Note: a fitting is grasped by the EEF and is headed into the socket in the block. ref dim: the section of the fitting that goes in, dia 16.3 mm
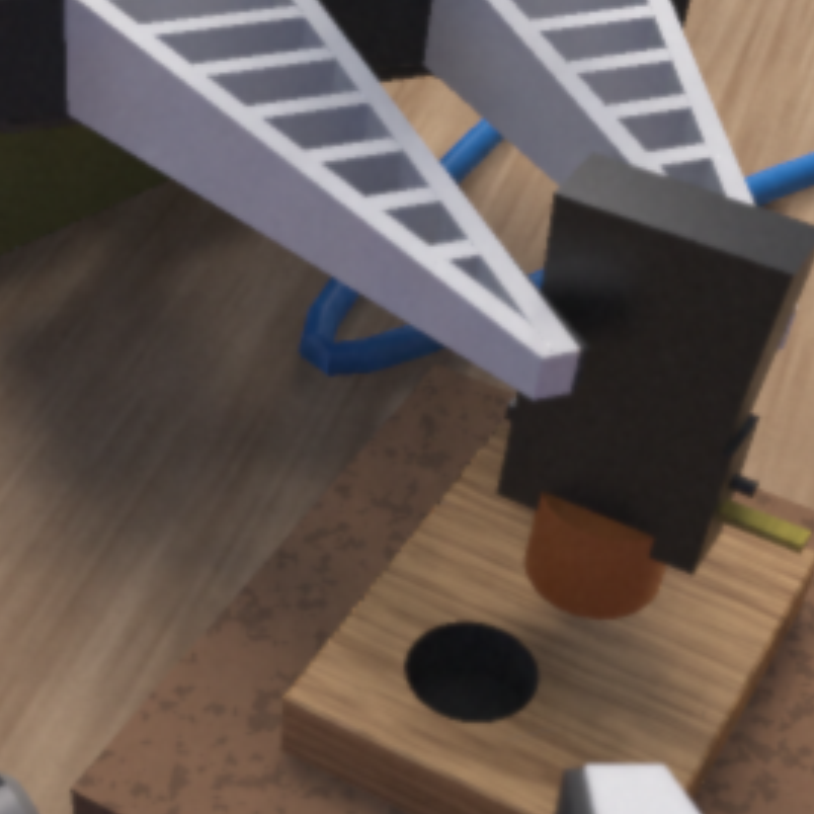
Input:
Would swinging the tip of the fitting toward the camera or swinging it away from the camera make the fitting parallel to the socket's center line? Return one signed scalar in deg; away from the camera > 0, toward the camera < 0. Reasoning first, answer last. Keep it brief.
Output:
If it were straight, the fitting would be seen about 45° from end-on
It's seen about 49° from end-on
Its top leans 49 - 45 = 4° away from the camera, so its tip points toward the camera
So: +4
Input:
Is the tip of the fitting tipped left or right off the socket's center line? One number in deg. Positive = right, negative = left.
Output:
-2
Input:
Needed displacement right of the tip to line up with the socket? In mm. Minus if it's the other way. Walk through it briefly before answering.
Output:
Tip at (591, 574), socket at (471, 671)
Gap along the axis ≈ 11.4 mm
Pushed straight in, it lands at (576, 637)
Its miss has a component of 95.9 px right
Scale that way ≈ 8.17 px/mm
Offset = 95.9 / 8.17 = 11.7 mm
So: -11.7
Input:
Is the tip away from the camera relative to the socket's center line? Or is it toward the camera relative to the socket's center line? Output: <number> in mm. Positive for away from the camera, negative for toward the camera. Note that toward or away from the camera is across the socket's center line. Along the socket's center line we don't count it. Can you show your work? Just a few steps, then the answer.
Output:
Tip at (591, 574), socket at (471, 671)
Gap along the axis ≈ 11.4 mm
Pushed straight in, it lands at (576, 637)
Its miss has a component of 52.9 px away from the camera
Scale that way ≈ 5.99 px/mm
Offset = 52.9 / 5.99 = 8.8 mm
So: +8.8
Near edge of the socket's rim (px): (459, 721)
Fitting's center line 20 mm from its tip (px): (626, 443)
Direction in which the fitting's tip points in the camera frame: [-0.04, 0.70, 0.72]
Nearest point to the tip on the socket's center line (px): (482, 608)
